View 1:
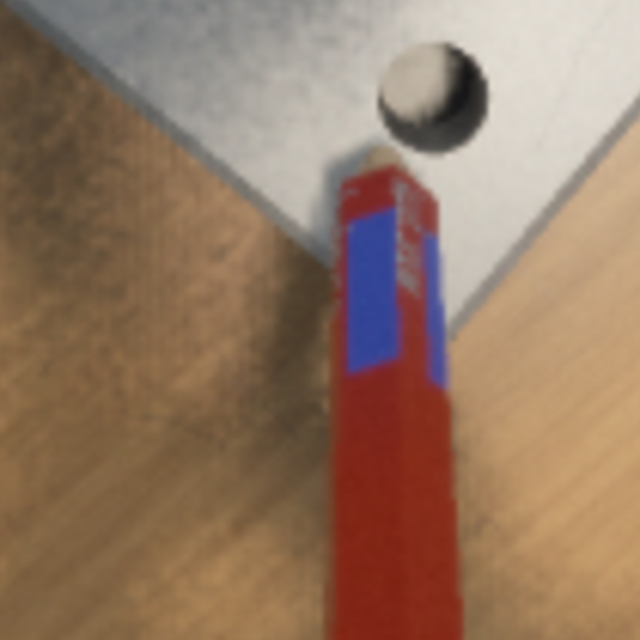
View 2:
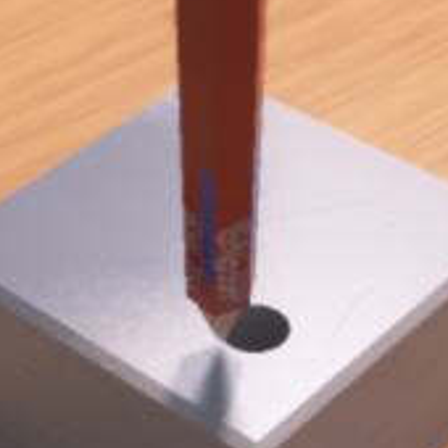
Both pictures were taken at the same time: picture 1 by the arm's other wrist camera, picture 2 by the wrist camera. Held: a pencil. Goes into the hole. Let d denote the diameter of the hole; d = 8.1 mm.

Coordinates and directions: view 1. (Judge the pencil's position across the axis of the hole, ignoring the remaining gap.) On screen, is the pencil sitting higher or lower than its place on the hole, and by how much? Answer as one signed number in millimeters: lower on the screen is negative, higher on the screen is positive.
-3.0 mm
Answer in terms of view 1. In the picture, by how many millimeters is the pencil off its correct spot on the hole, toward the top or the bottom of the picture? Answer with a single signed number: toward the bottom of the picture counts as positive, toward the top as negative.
+3.0 mm
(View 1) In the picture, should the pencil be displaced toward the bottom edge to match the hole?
No
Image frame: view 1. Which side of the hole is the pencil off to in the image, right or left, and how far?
Left, 3.6 mm
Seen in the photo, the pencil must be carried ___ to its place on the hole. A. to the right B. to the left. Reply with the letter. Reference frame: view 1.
A
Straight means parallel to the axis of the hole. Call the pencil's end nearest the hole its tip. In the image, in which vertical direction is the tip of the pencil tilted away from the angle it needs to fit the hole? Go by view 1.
Up
